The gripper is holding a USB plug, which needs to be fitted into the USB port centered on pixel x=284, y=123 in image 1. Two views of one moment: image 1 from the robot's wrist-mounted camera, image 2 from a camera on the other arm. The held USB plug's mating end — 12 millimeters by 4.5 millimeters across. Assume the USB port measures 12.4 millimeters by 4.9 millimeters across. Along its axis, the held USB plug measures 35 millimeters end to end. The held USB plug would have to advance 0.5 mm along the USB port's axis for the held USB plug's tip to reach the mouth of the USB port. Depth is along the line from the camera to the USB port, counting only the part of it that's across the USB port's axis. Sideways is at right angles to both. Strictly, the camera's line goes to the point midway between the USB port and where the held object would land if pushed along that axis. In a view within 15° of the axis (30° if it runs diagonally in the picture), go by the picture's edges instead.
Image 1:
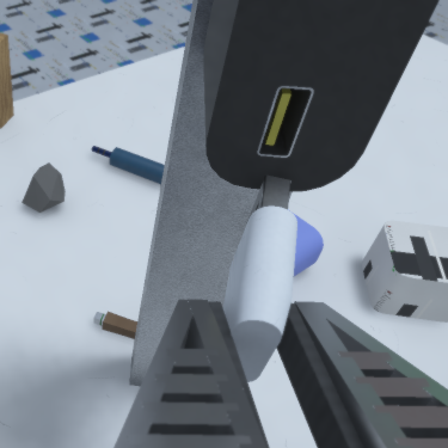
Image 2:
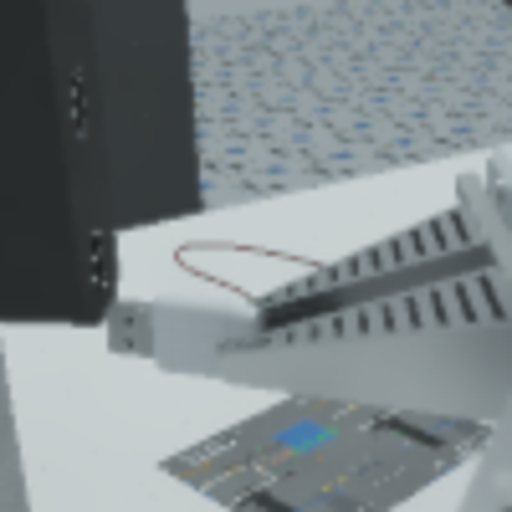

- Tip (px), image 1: [267, 202]
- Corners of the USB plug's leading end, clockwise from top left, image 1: [265, 173], [291, 179], [269, 228], [246, 223]
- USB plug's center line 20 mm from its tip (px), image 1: [257, 278]
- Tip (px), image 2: [110, 325]
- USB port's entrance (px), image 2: [97, 261]
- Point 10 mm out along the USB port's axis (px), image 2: [142, 262]
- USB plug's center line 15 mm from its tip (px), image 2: [172, 333]
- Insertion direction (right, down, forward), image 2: [-0.99, -0.04, 0.13]
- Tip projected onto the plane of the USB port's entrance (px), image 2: [108, 325]
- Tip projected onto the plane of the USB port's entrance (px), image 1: [267, 200]
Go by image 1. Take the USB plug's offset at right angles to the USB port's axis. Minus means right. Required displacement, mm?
-5 mm
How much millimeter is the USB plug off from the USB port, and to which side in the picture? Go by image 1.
5 mm to the left
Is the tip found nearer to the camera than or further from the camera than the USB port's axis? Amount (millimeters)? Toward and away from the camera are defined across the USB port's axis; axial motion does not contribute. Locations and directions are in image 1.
16 mm further
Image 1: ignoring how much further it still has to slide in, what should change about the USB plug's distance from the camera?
make it closer
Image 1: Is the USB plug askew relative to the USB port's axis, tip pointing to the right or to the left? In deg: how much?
9 degrees right
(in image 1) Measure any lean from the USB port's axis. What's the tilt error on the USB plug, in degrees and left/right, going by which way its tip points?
9° right
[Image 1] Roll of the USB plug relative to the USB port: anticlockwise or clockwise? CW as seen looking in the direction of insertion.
Clockwise
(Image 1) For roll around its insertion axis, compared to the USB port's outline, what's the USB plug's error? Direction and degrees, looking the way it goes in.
Clockwise 2°
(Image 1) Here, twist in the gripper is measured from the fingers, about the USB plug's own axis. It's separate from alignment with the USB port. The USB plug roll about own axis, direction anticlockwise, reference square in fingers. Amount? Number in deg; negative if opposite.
0
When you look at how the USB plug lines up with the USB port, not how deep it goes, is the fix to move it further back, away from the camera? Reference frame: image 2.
No
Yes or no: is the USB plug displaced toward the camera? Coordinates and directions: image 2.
No
